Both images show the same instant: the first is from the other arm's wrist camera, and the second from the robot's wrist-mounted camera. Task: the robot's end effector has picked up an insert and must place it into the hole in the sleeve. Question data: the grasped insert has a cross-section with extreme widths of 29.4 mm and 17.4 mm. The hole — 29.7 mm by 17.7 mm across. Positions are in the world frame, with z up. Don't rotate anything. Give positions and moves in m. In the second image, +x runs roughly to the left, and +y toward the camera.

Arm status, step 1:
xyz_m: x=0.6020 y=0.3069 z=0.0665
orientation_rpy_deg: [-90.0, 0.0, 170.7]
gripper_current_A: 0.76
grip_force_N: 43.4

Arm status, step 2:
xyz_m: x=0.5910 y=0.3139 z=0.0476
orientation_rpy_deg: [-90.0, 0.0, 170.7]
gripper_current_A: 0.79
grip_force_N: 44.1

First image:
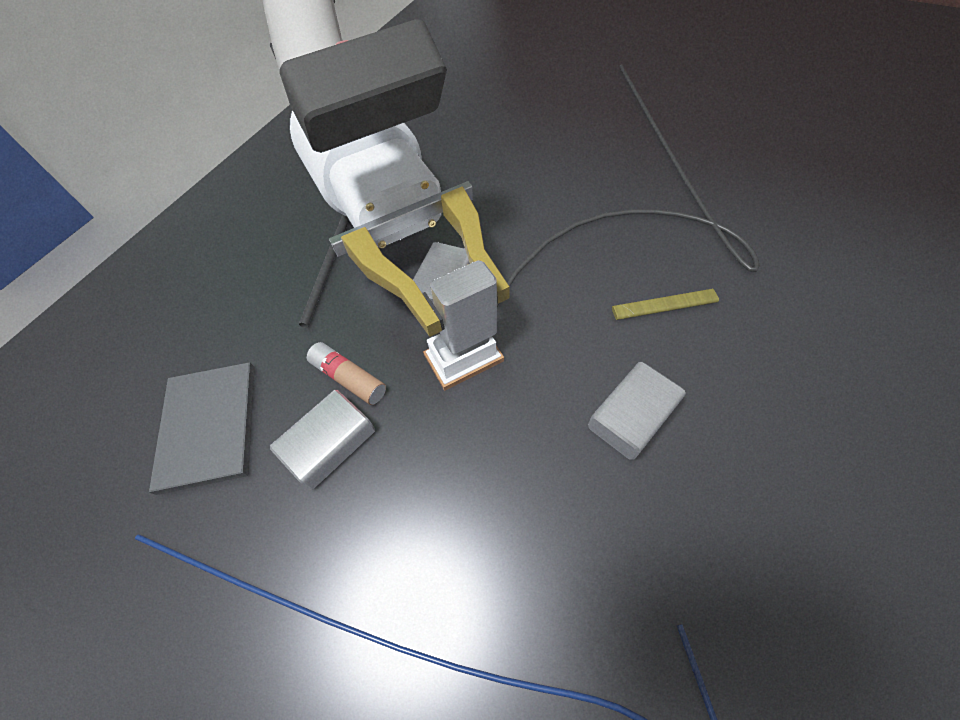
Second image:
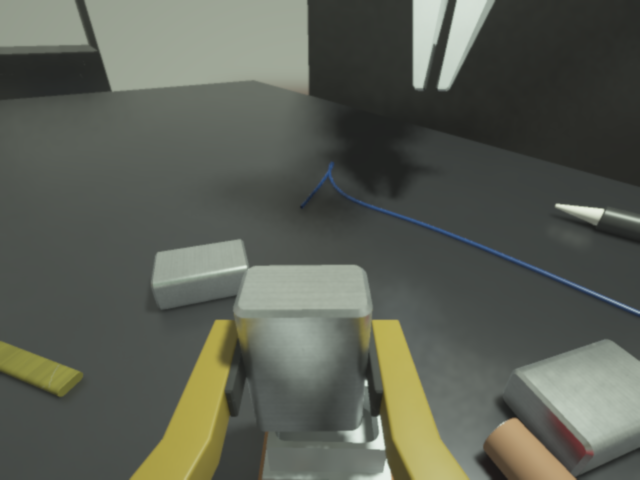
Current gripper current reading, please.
0.79 A

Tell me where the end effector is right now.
x=0.5910 y=0.3139 z=0.0476
